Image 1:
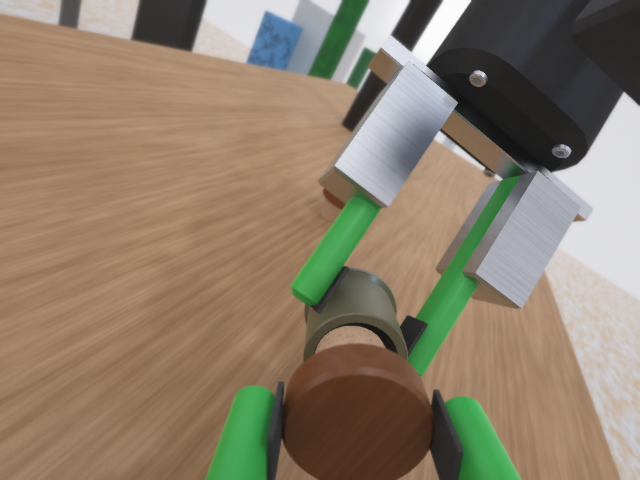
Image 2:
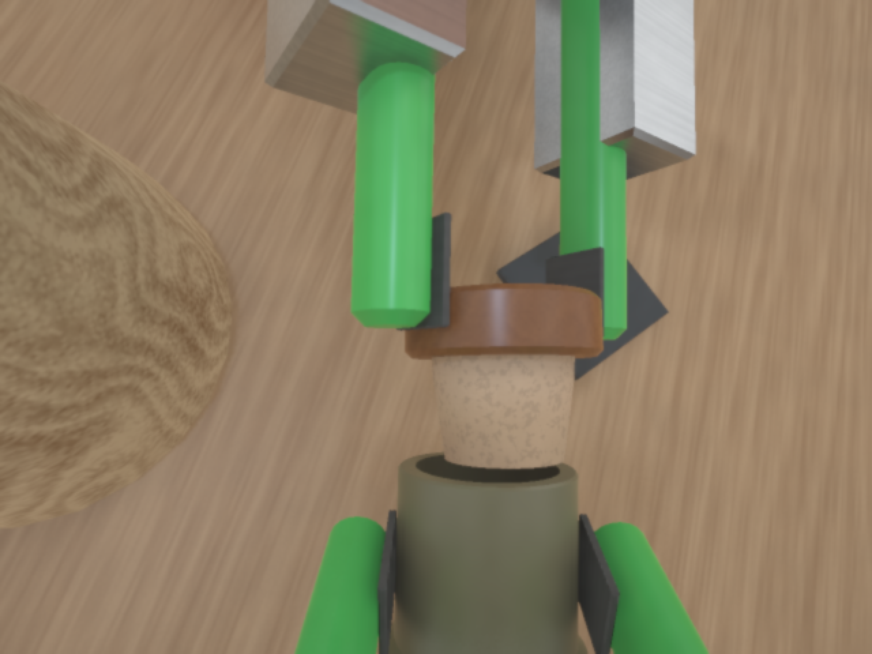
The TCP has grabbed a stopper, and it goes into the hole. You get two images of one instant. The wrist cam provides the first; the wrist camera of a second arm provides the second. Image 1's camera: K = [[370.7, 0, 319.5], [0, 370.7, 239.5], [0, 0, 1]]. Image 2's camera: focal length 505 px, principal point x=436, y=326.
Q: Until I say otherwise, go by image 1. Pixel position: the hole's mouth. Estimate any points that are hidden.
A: x=355, y=360
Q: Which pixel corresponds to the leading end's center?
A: x=350, y=356
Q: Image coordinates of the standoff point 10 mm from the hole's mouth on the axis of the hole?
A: x=358, y=384
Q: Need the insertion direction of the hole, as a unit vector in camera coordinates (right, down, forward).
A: [0.03, -0.29, 0.96]
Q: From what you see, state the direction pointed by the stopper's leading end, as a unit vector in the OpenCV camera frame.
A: [0.02, -0.33, 0.95]
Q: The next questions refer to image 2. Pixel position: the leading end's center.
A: x=503, y=457
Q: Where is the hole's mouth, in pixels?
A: x=486, y=466
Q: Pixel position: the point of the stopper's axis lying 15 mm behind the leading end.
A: x=502, y=365
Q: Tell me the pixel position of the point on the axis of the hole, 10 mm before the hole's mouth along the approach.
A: x=487, y=405
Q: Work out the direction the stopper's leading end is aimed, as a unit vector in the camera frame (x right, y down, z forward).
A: [0.01, 1.00, -0.10]
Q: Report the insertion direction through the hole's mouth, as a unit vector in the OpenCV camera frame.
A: [-0.02, 1.00, -0.07]
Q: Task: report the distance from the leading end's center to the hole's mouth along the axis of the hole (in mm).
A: 1.6 mm
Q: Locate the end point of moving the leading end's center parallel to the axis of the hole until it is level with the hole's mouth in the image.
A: x=503, y=467
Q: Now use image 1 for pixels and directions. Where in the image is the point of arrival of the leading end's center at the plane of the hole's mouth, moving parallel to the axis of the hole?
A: x=350, y=352
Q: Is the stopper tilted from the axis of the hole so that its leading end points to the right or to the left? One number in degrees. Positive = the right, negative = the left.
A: 0.0
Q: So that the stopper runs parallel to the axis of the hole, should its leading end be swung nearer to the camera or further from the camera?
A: further
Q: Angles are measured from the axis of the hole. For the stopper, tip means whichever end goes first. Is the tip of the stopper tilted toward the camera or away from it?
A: toward
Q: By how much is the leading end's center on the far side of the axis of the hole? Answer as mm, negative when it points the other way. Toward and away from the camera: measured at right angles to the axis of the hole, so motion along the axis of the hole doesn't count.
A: -2.5
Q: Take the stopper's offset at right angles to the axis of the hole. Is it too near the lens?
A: Yes
